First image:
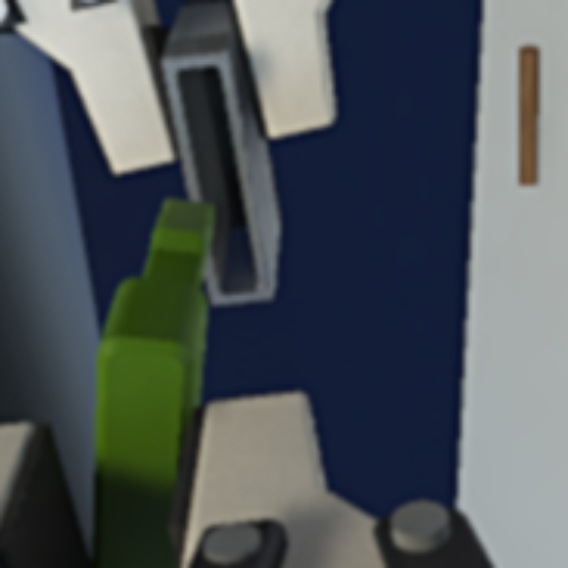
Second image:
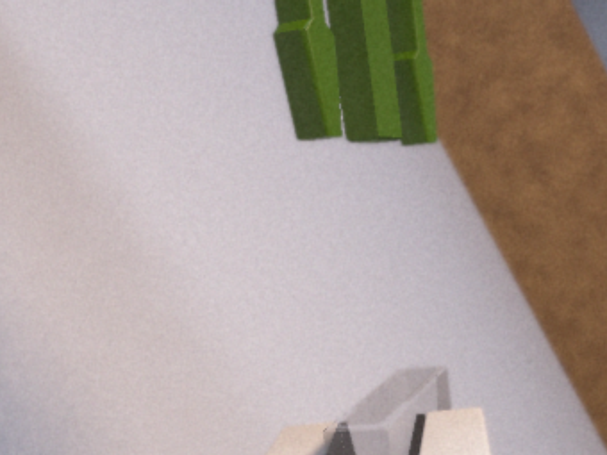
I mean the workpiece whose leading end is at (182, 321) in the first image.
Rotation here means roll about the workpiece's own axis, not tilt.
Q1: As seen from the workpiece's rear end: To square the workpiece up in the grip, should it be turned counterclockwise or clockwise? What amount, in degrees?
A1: Counterclockwise, 14°
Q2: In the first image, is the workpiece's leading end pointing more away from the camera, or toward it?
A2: Away
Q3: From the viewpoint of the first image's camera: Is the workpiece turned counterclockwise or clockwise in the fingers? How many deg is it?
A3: Clockwise, 14°
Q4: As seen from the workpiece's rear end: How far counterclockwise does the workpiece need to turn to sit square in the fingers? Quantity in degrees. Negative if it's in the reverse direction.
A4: 14
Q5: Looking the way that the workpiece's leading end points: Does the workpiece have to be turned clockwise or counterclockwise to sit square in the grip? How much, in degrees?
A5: Counterclockwise, 14°
